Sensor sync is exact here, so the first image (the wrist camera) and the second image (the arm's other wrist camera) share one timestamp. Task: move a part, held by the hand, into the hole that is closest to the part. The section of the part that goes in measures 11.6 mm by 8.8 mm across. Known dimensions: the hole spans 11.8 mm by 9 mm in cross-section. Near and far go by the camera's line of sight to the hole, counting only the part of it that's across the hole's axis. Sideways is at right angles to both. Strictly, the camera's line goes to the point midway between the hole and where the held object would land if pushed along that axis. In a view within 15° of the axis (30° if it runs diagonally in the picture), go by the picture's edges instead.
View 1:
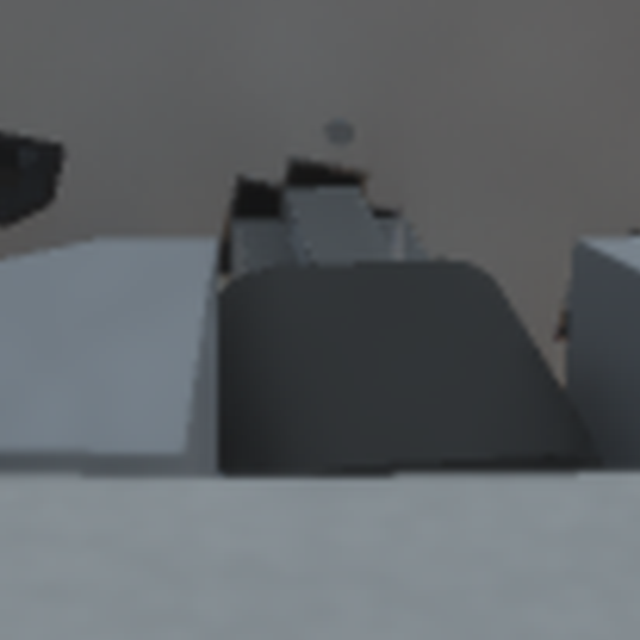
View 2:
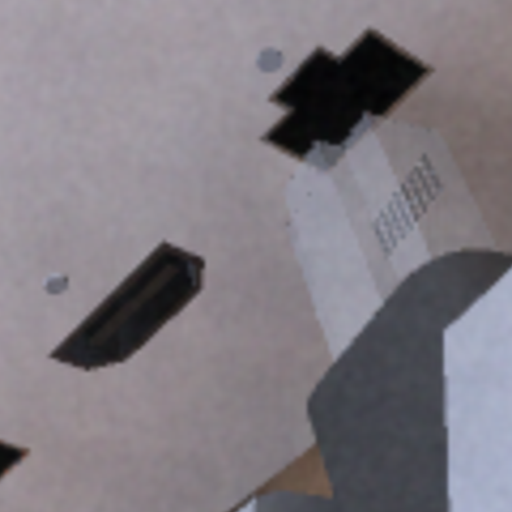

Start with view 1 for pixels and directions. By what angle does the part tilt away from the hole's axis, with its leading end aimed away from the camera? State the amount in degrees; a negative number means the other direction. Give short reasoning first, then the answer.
If it were straight, the part would be seen about 22° from end-on
It's seen about 23° from end-on
Its rear end leans 23 - 22 = 1° away from the camera, so its leading end points toward the camera
So: -1

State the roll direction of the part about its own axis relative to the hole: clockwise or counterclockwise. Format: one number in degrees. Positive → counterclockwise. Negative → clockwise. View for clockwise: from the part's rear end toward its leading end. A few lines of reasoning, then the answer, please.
Across its leading end, its midline runs from (233, 266) to (402, 259)
Matched to the hole, that would run from (236, 245) to (399, 279)
So it's rolled about 14° counterclockwise
So: 14

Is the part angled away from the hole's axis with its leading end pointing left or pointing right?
Right

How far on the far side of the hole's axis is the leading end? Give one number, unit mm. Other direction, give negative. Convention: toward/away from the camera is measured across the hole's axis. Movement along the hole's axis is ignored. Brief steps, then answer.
View 1: leading end at (318, 263), hole at (308, 242)
View 2: leading end at (360, 177), hole at (347, 104)
Let g be the gap along the axis, d the offset away from view 1's camera, and s the offset to the right in view 1
s ≈ -0.1 mm
In view 1 it looks 1.6 mm out along the axis: 0.37 g + 0.93 d = 1.6
In view 2 it looks 5.1 mm out along the axis: 0.7 g + 0.26 d - 0.67 s = 5.1
Solving: g = 7.7 mm, d = -1.3 mm
So: -1.3

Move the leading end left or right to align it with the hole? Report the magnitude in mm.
Right, 0.1 mm

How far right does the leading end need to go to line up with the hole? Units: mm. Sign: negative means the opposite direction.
0.1
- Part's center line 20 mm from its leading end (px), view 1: (369, 389)
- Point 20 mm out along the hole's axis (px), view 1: (366, 346)
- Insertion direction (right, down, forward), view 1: [-0.13, -0.26, 0.96]
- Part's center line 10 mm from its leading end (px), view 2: (405, 282)
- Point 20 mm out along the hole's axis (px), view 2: (434, 297)
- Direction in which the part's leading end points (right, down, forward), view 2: [-0.11, -0.74, 0.67]
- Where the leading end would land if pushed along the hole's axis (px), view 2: (329, 107)
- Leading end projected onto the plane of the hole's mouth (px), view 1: (298, 226)

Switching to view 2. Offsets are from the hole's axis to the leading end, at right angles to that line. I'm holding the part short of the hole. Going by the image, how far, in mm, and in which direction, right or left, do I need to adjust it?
1.4 mm, right

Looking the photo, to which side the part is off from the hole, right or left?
Left
